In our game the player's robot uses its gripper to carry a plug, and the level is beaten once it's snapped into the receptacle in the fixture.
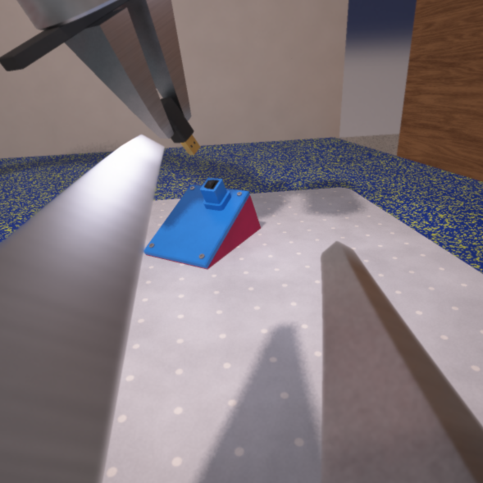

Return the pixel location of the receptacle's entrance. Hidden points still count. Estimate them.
[211, 184]
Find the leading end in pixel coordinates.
[194, 151]
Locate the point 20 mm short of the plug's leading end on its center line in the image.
[177, 127]
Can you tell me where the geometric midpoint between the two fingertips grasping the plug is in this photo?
[176, 128]
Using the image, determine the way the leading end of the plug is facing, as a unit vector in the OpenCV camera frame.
[0.45, 0.62, 0.64]
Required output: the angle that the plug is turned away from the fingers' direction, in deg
8
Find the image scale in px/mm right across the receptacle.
1.3
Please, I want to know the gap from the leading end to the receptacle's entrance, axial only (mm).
31.9
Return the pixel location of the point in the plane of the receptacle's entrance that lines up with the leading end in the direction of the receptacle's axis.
[208, 186]
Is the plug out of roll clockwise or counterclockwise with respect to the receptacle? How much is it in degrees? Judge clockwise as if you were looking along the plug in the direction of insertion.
Can't tell exactly from this view: somewhere between 33° clockwise and 3° counterclockwise. I'd look again from closer, or from another side.
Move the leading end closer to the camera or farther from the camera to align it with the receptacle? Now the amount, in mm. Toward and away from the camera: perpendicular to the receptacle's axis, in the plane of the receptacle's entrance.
1.0 mm farther
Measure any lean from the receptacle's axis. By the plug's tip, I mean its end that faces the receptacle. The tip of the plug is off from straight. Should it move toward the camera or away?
away
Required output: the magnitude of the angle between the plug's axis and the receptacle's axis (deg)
13
